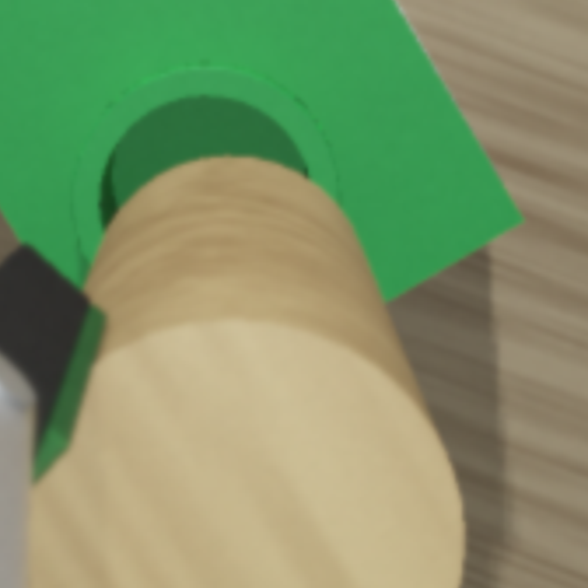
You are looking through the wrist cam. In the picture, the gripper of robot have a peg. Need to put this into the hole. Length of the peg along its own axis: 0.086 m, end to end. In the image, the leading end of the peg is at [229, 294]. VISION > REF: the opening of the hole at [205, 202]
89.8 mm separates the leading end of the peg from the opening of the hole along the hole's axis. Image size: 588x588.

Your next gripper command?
Move the peg 3.9 mm to the left and 2.2 mm toward the bottom of the picture. Then push it straight in.
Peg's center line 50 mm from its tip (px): [230, 408]
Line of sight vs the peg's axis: 11°
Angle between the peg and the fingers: 0°
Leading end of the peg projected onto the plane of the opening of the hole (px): [230, 188]
